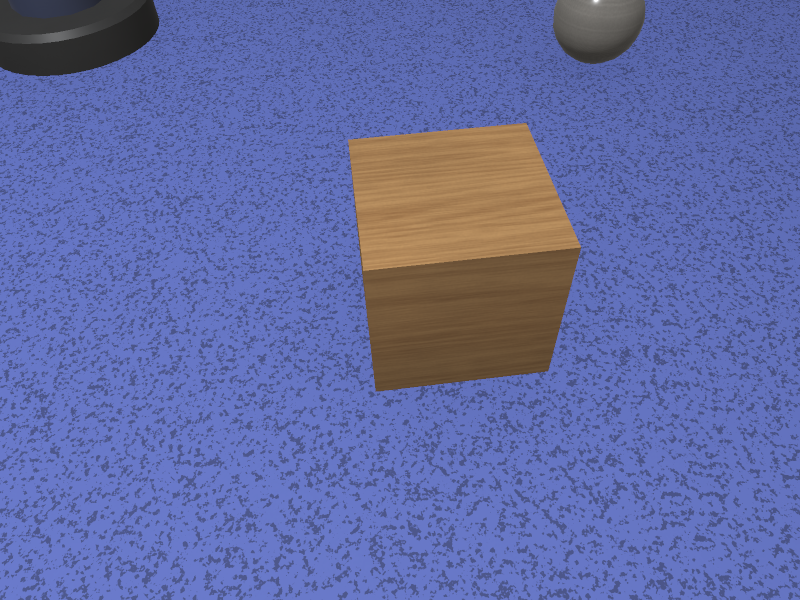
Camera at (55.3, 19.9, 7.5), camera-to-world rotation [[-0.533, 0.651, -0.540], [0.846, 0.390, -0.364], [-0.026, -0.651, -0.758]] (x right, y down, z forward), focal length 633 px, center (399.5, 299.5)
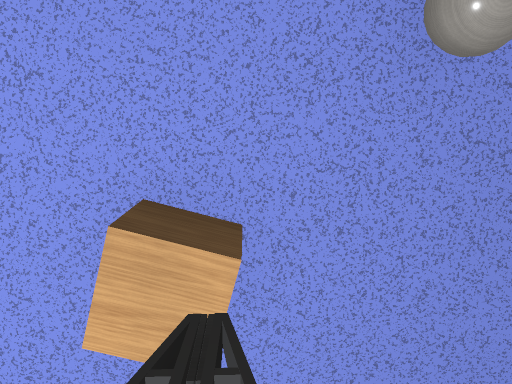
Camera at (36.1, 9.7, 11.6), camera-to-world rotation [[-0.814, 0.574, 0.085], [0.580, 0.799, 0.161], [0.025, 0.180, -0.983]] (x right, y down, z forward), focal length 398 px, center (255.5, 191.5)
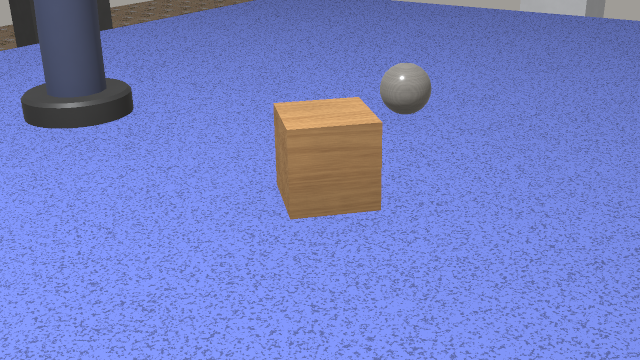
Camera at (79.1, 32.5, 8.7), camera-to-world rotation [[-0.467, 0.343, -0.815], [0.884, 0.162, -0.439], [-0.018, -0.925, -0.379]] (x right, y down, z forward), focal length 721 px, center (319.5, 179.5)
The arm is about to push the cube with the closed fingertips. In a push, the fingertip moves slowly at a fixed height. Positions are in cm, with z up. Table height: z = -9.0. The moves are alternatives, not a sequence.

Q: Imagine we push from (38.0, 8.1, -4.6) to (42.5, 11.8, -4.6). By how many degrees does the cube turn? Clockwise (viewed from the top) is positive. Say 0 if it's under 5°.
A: -13

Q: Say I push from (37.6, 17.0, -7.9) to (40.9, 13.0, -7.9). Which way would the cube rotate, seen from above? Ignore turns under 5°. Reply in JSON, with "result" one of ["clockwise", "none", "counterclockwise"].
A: {"result": "counterclockwise"}

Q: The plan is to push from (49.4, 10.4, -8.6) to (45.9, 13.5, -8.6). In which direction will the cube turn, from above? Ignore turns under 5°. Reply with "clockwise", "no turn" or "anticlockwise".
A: anticlockwise

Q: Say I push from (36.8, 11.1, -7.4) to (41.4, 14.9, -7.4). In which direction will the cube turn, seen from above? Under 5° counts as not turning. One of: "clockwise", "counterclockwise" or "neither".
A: clockwise

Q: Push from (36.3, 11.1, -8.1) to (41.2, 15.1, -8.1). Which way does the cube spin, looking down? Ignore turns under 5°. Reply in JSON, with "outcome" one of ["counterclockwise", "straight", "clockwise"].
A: {"outcome": "clockwise"}
